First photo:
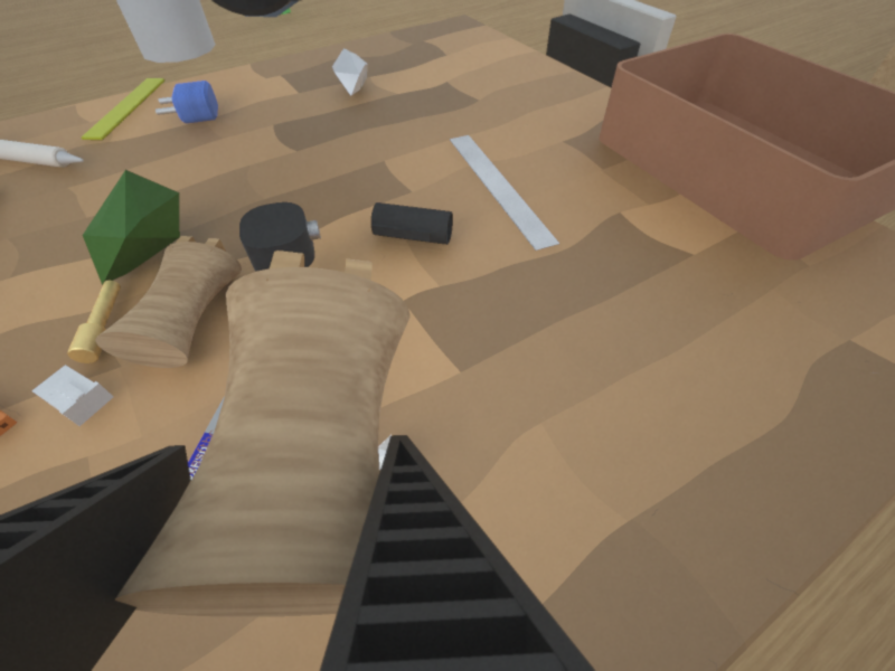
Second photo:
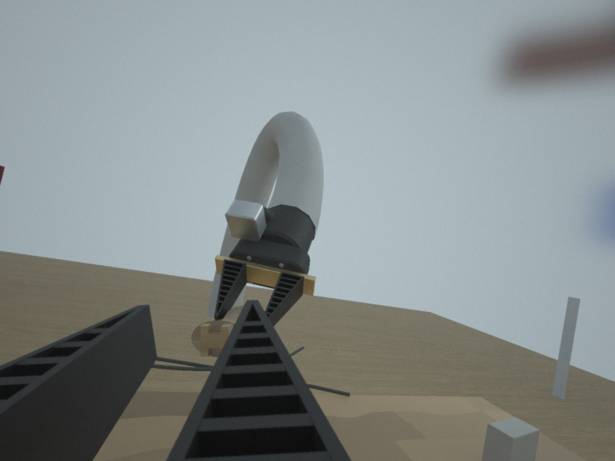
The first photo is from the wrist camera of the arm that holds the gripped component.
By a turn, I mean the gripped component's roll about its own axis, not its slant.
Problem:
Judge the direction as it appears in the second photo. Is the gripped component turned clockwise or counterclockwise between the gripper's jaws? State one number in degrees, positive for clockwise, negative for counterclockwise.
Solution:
-12.2
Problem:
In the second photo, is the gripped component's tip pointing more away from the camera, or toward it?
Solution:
Toward
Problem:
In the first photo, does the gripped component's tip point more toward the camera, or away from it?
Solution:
Away
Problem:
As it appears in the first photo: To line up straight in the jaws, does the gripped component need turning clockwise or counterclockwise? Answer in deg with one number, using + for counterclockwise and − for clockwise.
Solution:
12.2
